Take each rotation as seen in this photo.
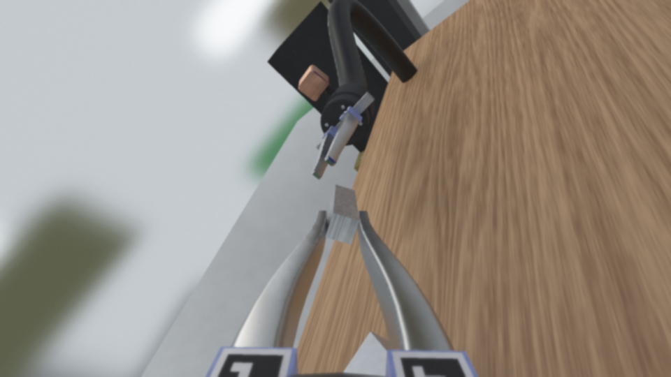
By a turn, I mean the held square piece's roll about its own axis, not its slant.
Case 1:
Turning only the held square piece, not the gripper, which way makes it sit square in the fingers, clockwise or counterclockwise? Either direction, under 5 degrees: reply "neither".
Counterclockwise

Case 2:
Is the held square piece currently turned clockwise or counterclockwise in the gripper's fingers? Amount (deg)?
Clockwise, 17 degrees
